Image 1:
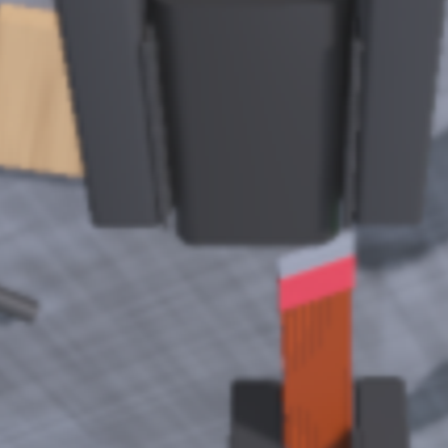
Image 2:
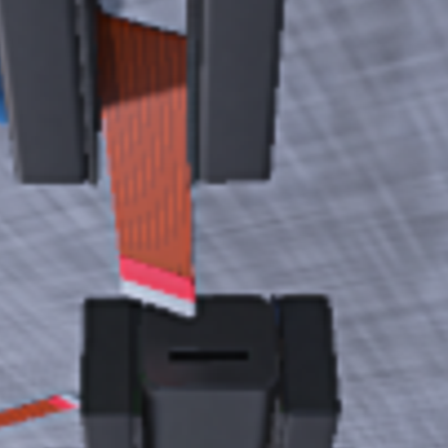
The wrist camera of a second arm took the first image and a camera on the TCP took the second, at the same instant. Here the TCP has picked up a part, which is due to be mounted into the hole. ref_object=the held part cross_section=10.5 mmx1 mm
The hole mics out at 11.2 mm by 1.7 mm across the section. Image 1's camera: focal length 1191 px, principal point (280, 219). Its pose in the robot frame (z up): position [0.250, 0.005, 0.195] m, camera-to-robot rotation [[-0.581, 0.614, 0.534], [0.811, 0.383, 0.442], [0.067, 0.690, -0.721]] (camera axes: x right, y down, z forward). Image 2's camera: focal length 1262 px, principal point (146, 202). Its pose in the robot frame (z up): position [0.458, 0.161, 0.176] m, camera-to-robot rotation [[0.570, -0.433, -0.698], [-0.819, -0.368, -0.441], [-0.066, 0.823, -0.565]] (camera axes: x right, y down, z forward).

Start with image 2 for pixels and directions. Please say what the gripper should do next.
Twist the part 22.7 degrees anticlockwise, as seen from its rear end. Shift the part 7 mm to the right and 3 mm toward the viewer. Then push it straight in.

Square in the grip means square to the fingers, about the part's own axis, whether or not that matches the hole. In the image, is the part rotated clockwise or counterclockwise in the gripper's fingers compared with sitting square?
clockwise

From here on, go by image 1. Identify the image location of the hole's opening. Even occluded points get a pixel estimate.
(258, 216)

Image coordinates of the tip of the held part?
(315, 242)

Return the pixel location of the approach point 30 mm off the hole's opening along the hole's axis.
(262, 370)

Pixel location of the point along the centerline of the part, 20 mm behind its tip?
(317, 345)

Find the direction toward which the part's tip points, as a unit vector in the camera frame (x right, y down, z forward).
[-0.03, -0.72, -0.69]

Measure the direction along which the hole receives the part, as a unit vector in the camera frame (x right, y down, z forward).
[-0.01, -0.70, -0.71]

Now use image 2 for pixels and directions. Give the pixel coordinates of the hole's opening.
(209, 354)

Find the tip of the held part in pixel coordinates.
(159, 302)

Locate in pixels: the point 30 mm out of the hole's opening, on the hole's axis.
(214, 236)

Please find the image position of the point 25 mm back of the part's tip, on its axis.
(151, 201)

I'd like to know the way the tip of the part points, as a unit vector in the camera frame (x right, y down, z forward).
[0.04, 0.57, 0.82]

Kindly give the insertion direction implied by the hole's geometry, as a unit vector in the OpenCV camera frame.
[0.02, 0.59, 0.81]

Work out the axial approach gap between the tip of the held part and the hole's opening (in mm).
8 mm

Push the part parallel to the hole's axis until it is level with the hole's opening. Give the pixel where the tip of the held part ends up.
(159, 332)

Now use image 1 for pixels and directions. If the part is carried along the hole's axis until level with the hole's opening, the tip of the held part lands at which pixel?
(316, 194)
